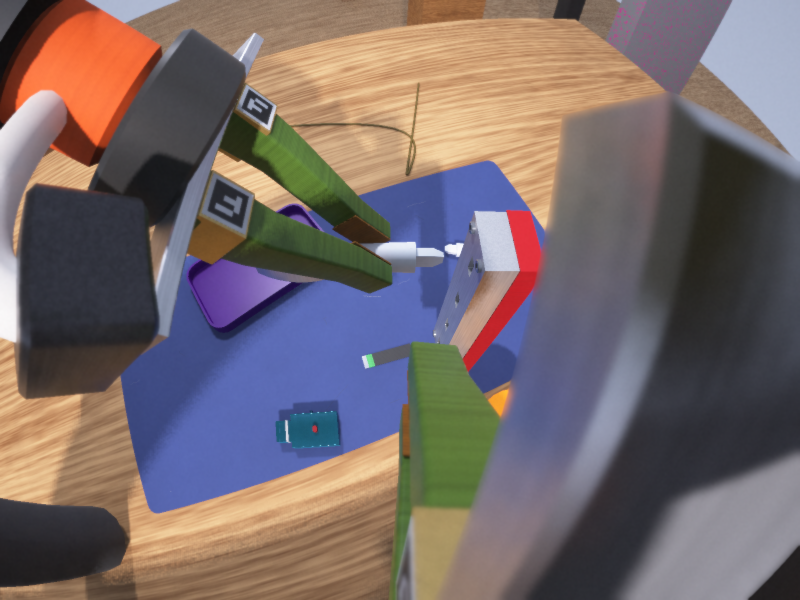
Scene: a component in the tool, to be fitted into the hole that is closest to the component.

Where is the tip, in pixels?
[442, 257]
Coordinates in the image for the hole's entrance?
[470, 266]
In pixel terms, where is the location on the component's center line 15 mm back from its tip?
[410, 257]
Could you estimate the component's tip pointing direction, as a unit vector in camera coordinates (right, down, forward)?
[1.00, -0.01, 0.06]
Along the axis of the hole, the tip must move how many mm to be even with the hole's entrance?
13.8 mm
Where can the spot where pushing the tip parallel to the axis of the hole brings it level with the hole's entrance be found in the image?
[471, 257]
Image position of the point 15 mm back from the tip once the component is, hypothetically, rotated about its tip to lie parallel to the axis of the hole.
[410, 258]
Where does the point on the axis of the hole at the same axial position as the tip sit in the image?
[442, 266]
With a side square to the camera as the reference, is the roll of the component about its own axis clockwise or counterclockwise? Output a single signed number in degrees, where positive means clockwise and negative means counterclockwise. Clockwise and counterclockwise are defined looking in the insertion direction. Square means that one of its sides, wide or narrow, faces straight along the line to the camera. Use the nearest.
-32
